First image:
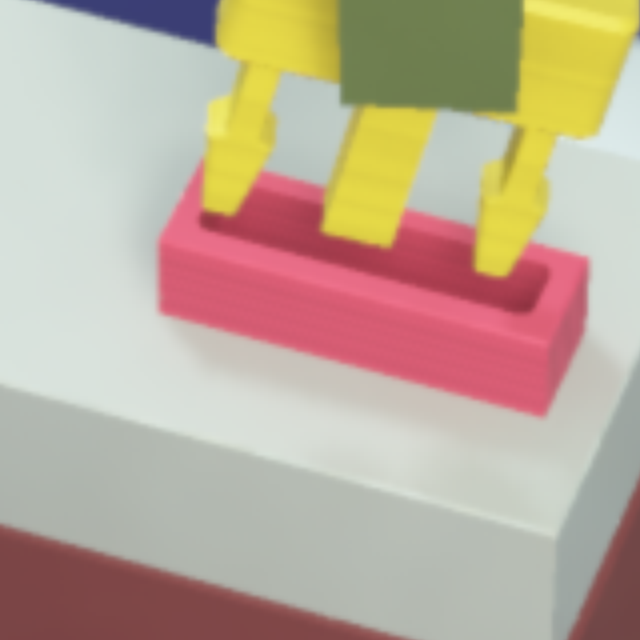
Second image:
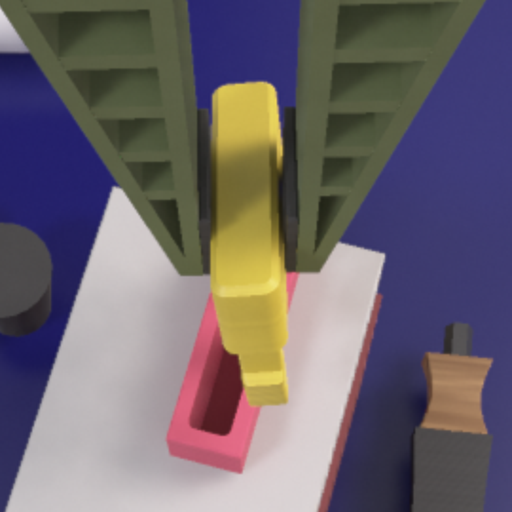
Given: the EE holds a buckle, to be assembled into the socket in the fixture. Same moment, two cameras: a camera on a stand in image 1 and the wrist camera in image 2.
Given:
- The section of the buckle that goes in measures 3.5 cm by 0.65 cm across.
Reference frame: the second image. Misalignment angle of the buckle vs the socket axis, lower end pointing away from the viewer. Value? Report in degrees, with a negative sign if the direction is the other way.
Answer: -14

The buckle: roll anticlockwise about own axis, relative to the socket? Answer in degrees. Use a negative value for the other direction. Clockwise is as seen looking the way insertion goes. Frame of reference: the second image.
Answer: 17

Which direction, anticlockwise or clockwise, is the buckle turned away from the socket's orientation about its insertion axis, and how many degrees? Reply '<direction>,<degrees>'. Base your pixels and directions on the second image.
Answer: anticlockwise,17
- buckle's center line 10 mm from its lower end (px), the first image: [382, 147]
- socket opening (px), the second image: [236, 336]
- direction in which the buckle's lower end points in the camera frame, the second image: [0.11, 0.46, 0.88]
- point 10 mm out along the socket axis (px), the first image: [375, 177]

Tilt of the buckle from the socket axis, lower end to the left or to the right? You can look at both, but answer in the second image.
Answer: right
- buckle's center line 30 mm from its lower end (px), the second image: [247, 204]
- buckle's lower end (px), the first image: [356, 222]
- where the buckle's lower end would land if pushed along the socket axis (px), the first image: [355, 284]

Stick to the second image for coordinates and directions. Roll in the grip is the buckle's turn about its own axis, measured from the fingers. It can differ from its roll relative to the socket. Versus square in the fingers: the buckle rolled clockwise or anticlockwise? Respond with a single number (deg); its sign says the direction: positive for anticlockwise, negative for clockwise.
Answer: -1

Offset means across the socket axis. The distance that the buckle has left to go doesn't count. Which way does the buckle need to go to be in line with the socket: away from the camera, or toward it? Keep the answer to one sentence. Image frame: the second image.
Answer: It needs to go away from the camera.

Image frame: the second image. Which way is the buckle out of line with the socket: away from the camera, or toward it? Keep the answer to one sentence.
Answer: It is out of line toward the camera.
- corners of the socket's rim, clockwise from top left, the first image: [220, 176], [554, 266], [530, 318], [193, 227]
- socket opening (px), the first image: [373, 246]
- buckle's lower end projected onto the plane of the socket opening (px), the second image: [267, 344]
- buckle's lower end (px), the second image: [267, 324]
